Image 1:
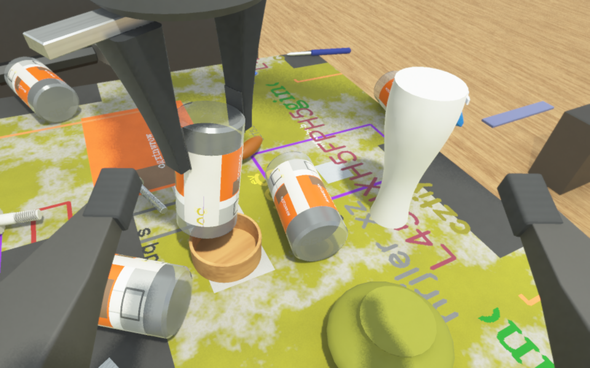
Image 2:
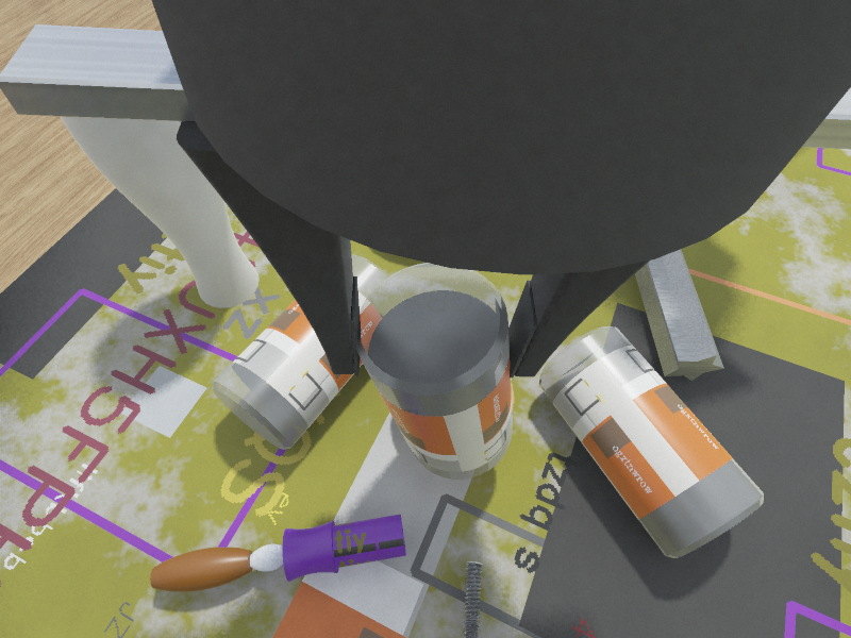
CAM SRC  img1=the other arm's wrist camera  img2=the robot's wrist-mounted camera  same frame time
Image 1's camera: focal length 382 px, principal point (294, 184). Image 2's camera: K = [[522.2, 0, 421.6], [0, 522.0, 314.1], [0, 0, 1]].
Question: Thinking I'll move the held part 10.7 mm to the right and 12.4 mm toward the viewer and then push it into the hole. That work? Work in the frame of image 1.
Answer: No. Swing the held part's rear end 7 degrees to the left and 6 degrees toward the viewer, pivoting on its lower end. Then make that move, and guide it straight in.
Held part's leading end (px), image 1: (207, 220)
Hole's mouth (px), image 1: (225, 236)
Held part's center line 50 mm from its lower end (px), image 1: (208, 157)
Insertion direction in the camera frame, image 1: [-0.06, 0.74, 0.67]
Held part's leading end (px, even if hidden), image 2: (459, 428)
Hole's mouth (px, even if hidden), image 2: (455, 393)
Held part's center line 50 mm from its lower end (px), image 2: (442, 369)
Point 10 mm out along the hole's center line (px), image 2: (456, 382)
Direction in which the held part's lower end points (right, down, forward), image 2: [0.16, 0.53, 0.83]
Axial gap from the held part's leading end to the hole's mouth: 4.9 mm
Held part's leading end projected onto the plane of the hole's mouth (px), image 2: (458, 432)
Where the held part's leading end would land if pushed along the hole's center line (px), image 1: (207, 225)
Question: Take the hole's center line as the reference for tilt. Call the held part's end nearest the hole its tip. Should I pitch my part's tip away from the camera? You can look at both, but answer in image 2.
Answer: No.
